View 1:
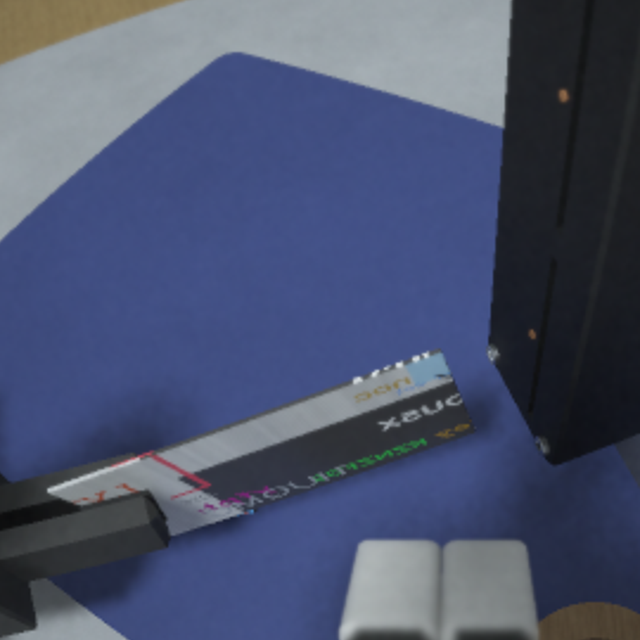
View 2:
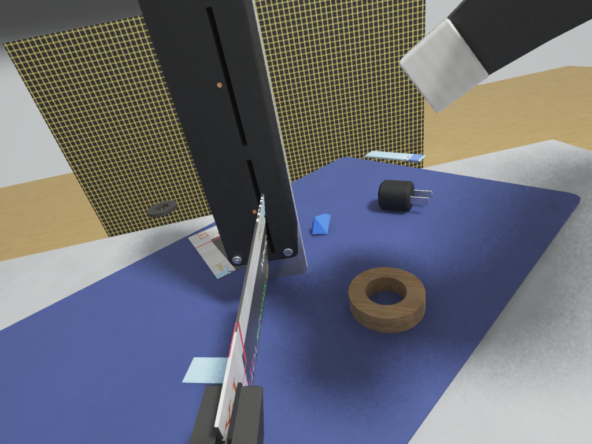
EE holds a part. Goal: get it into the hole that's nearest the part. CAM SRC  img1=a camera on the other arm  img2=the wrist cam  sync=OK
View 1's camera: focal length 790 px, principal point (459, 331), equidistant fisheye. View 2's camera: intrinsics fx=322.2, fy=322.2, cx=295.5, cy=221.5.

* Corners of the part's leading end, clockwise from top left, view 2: (262, 196), (264, 196), (268, 271), (266, 271)
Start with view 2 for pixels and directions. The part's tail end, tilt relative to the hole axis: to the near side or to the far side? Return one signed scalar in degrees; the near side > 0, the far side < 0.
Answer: -14.2
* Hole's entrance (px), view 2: (261, 210)
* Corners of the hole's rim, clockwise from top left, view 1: (551, 254), (557, 262), (531, 420), (527, 412)
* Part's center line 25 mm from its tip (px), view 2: (258, 280)
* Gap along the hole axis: 20 mm
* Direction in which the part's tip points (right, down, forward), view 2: [0.05, -0.68, 0.73]
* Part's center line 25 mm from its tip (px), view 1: (352, 435)
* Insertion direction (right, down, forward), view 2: [-0.01, -0.49, 0.87]
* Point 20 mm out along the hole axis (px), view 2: (258, 229)
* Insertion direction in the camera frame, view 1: [0.93, -0.28, 0.25]
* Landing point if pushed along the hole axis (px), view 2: (268, 218)
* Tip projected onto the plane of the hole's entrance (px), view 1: (542, 369)
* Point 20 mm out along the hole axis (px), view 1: (455, 375)
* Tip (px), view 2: (265, 238)
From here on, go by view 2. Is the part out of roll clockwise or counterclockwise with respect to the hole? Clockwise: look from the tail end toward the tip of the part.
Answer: Clockwise
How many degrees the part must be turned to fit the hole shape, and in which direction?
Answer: 11.7° counterclockwise
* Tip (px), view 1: (460, 396)
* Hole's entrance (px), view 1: (540, 347)
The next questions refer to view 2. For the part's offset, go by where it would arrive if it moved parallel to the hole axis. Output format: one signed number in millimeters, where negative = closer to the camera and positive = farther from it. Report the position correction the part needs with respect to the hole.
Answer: -4
